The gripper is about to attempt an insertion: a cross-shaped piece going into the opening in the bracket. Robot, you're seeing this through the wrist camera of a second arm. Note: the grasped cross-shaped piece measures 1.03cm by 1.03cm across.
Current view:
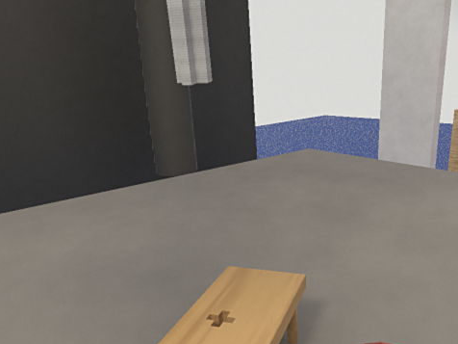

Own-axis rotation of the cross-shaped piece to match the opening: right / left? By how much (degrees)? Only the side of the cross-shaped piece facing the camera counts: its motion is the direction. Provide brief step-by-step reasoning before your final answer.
Across its tip, its midline runs from [179, 82] to [210, 82]
Matched to the opening, that would run from [179, 82] to [210, 82]
So it's rolled about 0°
Answer: 0°
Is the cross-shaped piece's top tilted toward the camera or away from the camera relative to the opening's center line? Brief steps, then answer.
If it were straight, the cross-shaped piece would be seen about 89° from end-on
It's seen about 82° from end-on
Its top leans 89 - 82 = 7° toward the camera, so its tip points away from the camera
Answer: Toward
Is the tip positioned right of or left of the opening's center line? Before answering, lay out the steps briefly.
Tip at [194, 82], opening at [220, 318]
Gap along the axis ≈ 84.7 mm
Pushed straight in, it lands at [219, 320]
Its miss has a component of 1.7 px left
Scale that way ≈ 2.65 px/mm
Offset = 1.7 / 2.65 = 0.6 mm
Answer: Left
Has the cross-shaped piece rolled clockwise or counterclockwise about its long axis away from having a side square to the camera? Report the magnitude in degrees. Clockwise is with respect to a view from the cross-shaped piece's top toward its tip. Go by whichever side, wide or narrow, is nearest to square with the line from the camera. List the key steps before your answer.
Across its tip, its midline runs from [179, 82] to [210, 82]
Square to the camera, that would run from [177, 84] to [211, 81]
So it's rolled about 27° clockwise
Answer: Clockwise, 27°
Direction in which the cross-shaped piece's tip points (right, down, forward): [0.06, 0.88, 0.46]
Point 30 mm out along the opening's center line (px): [213, 245]
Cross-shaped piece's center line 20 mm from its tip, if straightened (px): [187, 8]
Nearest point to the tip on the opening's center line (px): [196, 82]
